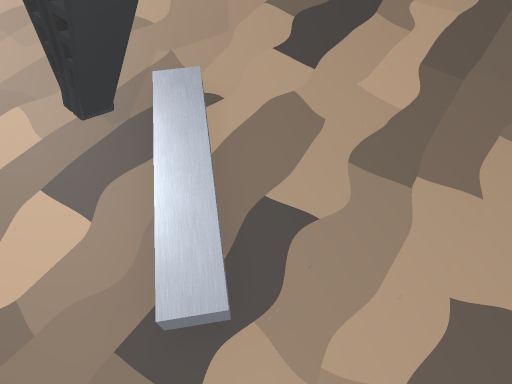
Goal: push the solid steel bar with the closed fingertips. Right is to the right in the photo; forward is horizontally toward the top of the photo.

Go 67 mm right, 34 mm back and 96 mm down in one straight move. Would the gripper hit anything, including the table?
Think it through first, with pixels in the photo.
Path of the gripper's tip: (89, 108) to (264, 281)
Height above the table: 81 mm to -15 mm
After 79 mm, a finger hits the solid steel bar at (218, 222).
Answer: Yes
